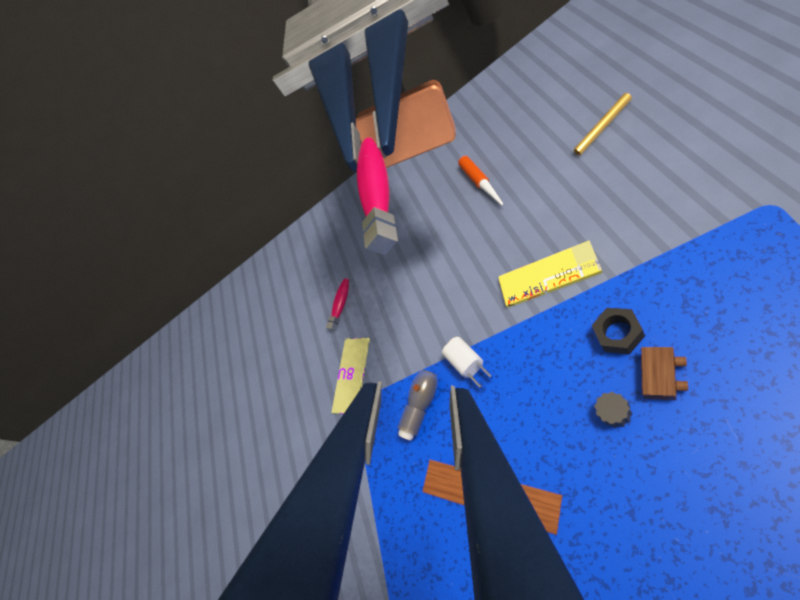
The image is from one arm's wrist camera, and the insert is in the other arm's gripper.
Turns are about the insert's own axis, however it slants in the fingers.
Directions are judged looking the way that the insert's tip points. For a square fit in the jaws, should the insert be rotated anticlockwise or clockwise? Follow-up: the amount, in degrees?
30.5° anticlockwise

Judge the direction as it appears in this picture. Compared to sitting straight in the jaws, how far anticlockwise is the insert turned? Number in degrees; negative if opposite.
30.5

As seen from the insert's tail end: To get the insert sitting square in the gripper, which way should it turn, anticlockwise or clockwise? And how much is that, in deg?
30.5° anticlockwise
